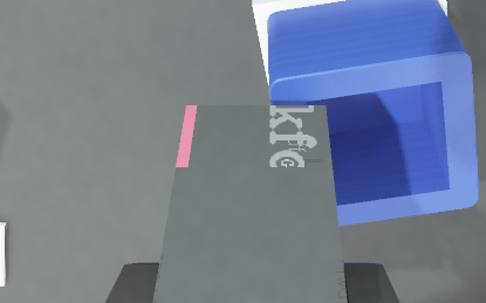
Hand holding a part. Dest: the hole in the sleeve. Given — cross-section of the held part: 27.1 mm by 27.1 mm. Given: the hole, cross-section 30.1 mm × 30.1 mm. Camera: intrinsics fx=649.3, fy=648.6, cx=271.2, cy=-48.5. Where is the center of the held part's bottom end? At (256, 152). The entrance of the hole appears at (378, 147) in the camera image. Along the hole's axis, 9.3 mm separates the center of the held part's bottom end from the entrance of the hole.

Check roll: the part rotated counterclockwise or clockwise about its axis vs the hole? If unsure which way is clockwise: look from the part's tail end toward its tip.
Clockwise
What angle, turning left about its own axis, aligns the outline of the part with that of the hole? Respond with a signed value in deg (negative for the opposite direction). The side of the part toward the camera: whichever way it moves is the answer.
+10
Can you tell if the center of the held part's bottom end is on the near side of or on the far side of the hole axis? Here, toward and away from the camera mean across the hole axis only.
Near side
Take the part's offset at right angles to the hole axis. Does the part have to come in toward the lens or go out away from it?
out
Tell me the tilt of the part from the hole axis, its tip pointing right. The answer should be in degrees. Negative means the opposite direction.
+2
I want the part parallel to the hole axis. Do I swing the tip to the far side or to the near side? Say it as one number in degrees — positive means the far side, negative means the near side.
+5
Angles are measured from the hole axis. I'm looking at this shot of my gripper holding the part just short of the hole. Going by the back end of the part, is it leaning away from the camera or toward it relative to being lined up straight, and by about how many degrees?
Away from the camera, 5°
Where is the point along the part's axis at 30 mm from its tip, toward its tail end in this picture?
(253, 287)
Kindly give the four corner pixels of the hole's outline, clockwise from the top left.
(302, 102), (441, 81), (450, 189), (321, 208)
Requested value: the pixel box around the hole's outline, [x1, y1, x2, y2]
[302, 81, 450, 208]
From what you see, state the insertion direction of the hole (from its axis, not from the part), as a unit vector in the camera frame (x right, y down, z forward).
[-0.02, -0.39, 0.92]
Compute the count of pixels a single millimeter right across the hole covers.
4.5
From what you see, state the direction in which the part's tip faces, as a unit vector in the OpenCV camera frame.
[0.00, -0.47, 0.88]
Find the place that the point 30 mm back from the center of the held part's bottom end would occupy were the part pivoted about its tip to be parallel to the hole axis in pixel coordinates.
(256, 276)
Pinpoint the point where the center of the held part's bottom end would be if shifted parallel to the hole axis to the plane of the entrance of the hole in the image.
(256, 124)
